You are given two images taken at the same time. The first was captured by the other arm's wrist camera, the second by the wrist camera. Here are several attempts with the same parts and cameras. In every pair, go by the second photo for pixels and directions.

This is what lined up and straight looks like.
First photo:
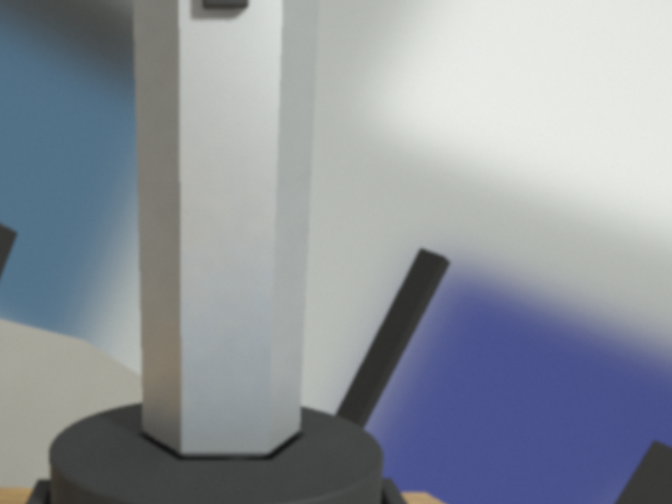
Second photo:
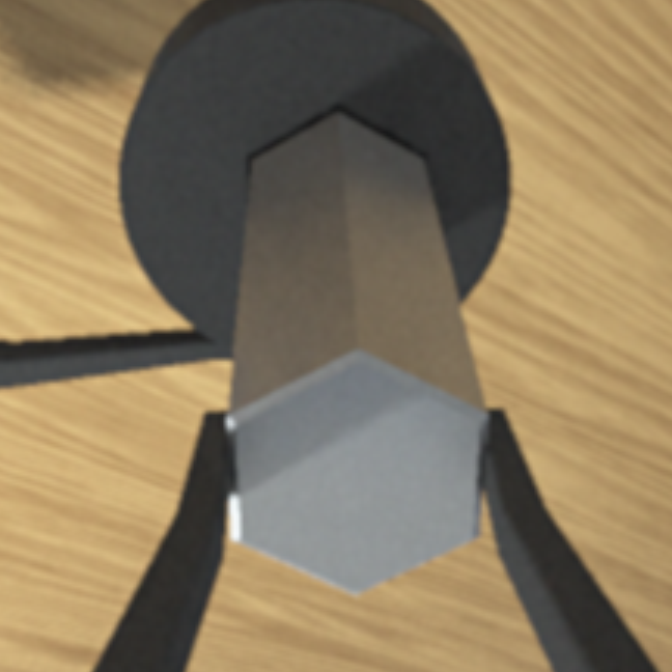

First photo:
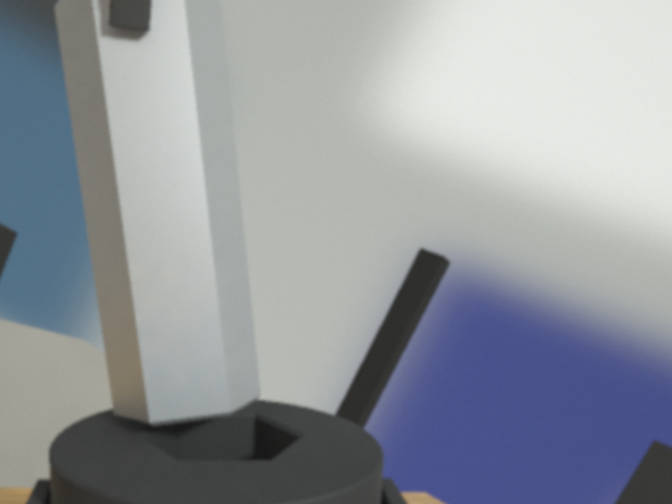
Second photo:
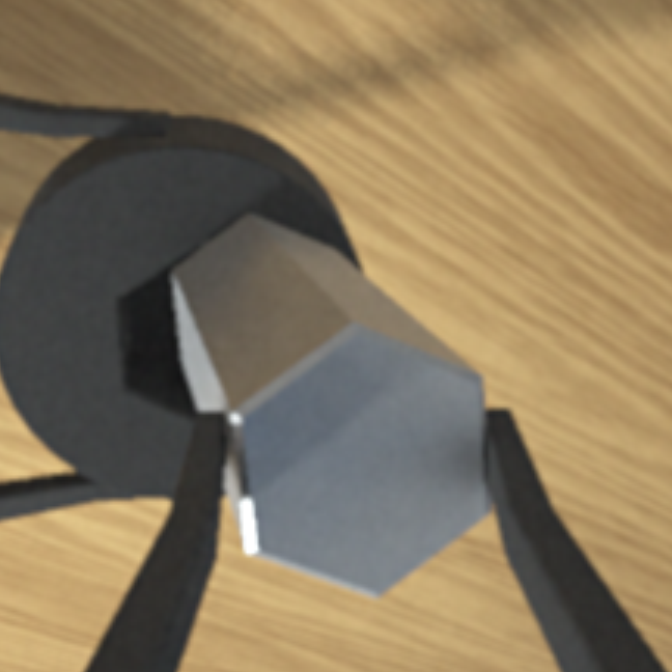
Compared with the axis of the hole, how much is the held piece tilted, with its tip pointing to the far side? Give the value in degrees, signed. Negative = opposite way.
7

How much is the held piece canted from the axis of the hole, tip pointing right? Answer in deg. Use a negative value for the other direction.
-6
